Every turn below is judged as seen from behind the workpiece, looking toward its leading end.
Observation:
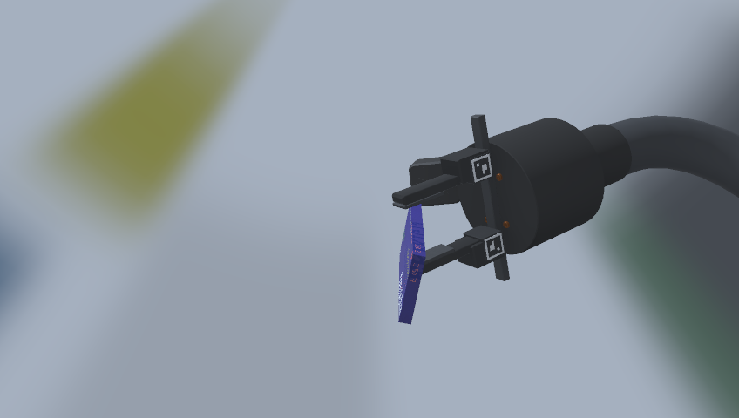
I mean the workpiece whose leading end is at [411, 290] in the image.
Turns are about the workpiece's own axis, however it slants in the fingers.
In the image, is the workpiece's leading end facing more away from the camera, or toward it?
Toward

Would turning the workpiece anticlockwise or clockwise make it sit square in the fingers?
Clockwise
